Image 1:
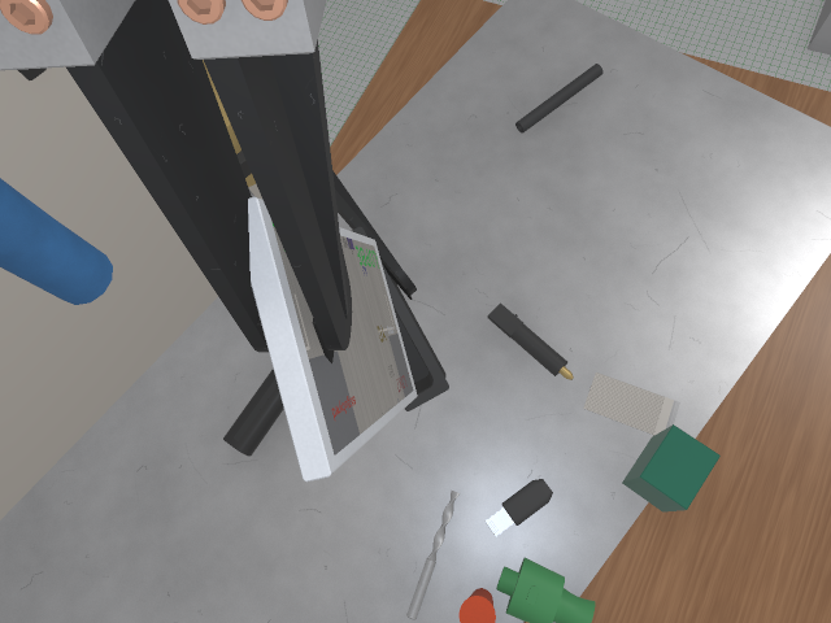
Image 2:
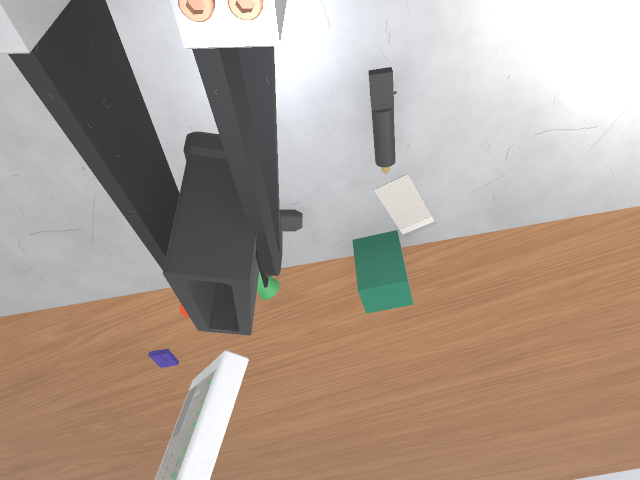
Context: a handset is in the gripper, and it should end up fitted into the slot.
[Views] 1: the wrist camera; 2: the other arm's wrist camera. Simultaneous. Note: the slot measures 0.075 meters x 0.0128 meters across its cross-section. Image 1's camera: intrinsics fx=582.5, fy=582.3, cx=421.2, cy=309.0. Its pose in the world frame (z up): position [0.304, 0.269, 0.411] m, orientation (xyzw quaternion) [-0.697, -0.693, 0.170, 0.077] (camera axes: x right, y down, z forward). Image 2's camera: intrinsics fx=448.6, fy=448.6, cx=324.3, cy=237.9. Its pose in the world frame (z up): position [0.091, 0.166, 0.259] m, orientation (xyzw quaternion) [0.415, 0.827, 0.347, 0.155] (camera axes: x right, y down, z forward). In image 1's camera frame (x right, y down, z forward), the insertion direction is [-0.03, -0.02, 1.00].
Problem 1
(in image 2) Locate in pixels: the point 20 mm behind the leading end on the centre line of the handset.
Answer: (193, 432)
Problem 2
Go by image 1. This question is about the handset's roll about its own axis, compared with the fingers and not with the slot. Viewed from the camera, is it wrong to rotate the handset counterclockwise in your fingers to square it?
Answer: Yes
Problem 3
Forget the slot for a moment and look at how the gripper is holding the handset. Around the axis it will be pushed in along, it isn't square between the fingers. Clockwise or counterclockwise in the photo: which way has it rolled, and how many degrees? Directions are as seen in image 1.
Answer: counterclockwise, 13.9 degrees
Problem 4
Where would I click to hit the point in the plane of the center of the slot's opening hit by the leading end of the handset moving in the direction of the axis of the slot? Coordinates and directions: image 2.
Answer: (224, 312)
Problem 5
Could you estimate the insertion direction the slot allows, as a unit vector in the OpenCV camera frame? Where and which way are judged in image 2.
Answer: [0.06, -0.92, 0.38]
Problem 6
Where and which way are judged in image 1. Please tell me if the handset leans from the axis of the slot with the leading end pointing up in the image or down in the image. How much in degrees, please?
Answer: 0.3 degrees up
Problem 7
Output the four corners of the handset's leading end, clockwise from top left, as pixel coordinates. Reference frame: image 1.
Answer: (358, 243), (375, 238), (418, 397), (401, 401)
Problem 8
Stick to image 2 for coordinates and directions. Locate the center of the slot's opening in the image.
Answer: (217, 311)
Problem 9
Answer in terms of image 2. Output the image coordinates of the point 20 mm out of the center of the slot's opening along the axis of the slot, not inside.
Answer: (208, 369)
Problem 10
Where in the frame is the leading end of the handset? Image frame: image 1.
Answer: (388, 320)
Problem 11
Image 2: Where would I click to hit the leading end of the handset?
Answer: (216, 370)
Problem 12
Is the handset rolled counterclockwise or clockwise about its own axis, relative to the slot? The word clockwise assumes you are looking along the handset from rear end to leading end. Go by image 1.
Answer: clockwise
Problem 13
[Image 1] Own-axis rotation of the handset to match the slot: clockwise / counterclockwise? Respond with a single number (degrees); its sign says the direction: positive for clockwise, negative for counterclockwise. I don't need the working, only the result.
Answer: -13.3
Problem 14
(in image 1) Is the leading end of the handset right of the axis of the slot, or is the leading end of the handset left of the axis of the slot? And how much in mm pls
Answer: 2 mm right
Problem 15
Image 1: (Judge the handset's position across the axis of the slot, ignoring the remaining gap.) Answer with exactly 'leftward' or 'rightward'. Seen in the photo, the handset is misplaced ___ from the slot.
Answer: rightward
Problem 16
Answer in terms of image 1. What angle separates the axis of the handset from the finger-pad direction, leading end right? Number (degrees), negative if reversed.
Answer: 6.8
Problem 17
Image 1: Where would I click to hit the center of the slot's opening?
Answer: (384, 319)
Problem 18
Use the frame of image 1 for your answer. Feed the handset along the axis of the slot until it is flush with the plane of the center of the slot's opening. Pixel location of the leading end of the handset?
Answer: (389, 318)
